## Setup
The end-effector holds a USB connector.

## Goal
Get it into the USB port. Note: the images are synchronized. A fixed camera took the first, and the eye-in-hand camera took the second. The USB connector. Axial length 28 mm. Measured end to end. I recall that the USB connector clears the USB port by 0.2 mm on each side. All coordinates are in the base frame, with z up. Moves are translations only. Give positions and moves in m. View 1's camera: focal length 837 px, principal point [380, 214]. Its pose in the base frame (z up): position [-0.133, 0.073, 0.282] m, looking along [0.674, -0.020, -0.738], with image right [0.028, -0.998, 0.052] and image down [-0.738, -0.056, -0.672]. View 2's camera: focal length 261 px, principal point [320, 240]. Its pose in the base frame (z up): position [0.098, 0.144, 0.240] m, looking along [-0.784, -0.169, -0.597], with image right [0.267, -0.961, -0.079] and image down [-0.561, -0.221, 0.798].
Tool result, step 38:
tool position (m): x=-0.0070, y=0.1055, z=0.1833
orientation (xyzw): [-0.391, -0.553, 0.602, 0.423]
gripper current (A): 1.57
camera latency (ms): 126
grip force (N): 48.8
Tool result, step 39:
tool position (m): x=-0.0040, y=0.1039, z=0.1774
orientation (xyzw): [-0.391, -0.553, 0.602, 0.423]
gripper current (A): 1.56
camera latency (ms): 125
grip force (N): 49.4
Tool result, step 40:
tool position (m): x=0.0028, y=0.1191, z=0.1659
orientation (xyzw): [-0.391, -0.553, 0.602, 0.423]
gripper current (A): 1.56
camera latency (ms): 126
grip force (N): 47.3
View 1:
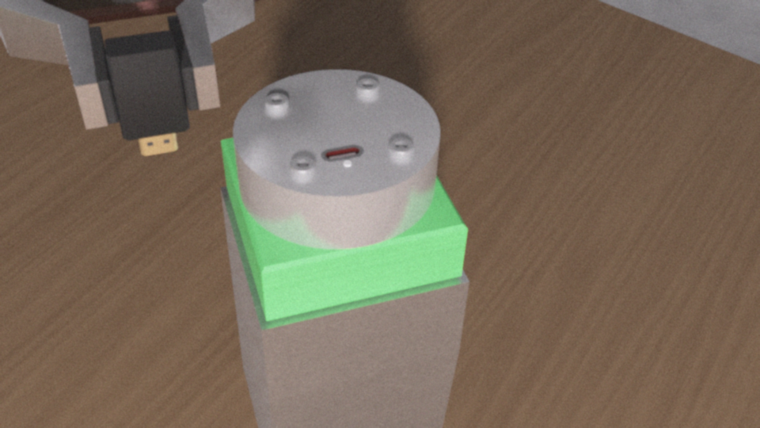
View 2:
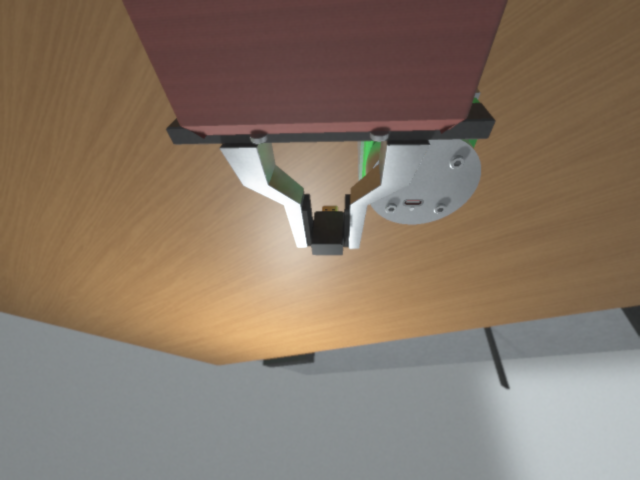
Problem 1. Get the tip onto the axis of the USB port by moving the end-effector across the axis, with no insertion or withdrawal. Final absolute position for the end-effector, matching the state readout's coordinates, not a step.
x=0.0139, y=0.0780, z=0.1662
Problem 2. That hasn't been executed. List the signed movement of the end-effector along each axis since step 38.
x=0.0098, y=0.0136, z=-0.0174
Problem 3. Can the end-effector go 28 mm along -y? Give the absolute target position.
x=0.0028, y=0.0911, z=0.1659
